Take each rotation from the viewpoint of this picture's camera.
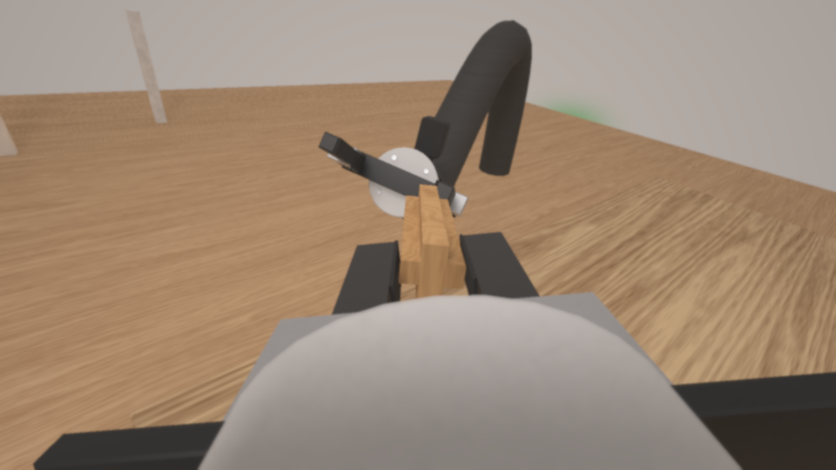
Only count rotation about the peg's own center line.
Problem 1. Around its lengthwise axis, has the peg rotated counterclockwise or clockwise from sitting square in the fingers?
clockwise
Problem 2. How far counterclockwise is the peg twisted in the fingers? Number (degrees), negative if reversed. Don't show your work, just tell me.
-11
